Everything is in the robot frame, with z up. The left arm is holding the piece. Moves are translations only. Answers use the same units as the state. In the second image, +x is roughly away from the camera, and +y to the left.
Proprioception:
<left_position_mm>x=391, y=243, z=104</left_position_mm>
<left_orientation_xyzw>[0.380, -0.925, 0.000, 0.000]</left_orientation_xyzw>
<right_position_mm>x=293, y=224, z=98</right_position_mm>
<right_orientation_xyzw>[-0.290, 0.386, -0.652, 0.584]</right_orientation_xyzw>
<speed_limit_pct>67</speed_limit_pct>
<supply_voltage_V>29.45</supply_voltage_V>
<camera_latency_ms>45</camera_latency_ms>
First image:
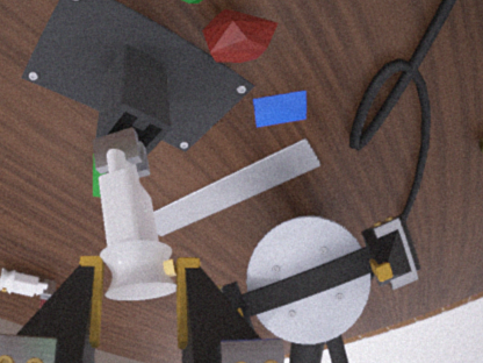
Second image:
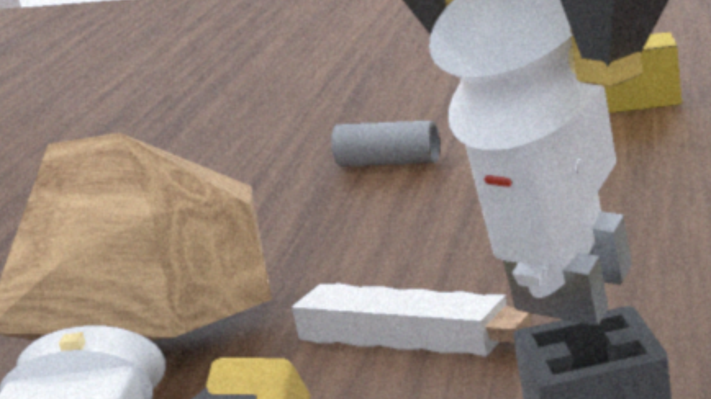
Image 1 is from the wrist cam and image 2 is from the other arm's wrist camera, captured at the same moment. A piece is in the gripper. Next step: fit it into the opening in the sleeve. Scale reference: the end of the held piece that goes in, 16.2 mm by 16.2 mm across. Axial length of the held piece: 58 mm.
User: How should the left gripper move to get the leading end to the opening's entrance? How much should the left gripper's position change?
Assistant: x=-6, y=-1, z=-8
